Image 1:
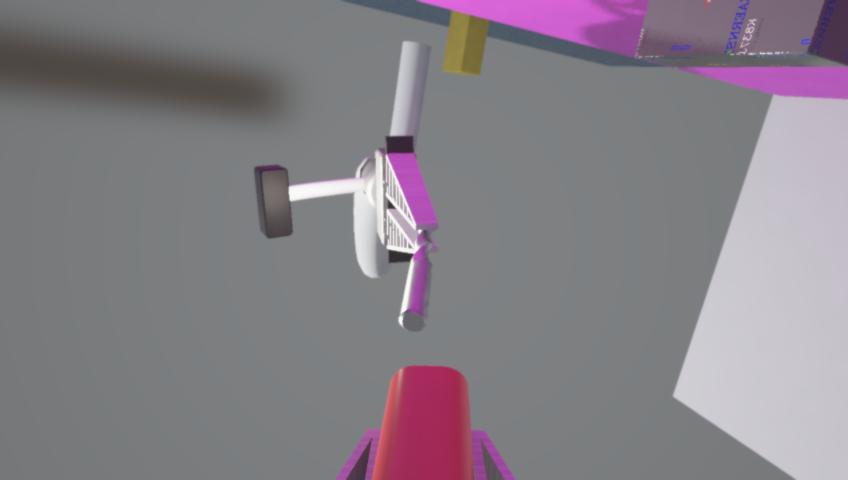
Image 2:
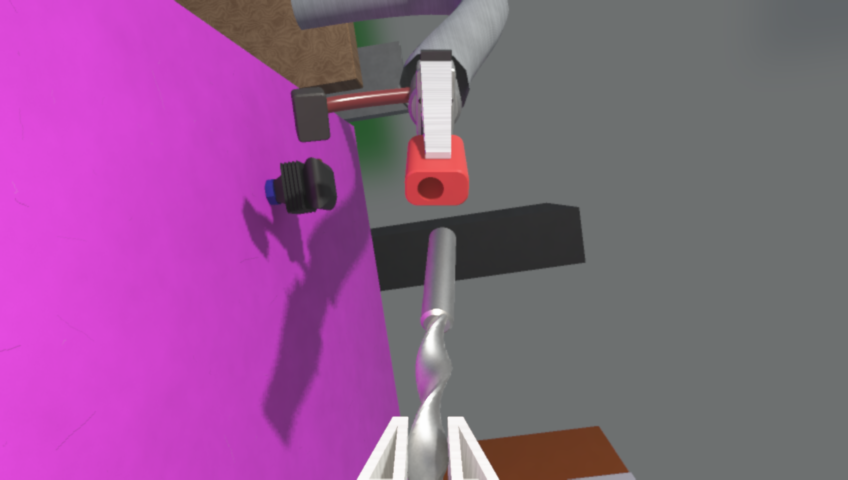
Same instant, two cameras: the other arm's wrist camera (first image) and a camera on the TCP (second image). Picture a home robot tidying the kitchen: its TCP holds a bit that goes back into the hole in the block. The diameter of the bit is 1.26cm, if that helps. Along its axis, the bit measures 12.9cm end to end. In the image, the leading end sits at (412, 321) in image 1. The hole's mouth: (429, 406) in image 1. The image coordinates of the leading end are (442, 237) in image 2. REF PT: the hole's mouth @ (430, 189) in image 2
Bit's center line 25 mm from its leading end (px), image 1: (416, 296)
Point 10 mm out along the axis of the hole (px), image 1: (430, 387)
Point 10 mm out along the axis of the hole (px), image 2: (430, 197)
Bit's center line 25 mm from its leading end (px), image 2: (440, 269)
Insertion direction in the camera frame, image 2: [0.01, -0.56, 0.83]
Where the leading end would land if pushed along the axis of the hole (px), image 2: (439, 173)
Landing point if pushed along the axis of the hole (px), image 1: (397, 419)
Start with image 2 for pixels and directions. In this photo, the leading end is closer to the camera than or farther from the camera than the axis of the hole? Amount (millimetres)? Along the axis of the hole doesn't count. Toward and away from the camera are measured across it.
10.1 mm closer
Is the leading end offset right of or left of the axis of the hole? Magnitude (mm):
5.7 mm right
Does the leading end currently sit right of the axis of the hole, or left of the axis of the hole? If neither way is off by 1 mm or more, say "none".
Right
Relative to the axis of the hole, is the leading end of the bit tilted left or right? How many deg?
4 degrees right
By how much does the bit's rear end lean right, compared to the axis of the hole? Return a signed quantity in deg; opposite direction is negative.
-4
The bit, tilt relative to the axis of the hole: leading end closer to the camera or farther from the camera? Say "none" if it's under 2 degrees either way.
none
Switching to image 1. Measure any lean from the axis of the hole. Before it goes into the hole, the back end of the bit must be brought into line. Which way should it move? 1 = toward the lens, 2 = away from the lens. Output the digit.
2
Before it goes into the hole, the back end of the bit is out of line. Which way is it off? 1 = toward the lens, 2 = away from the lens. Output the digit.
1
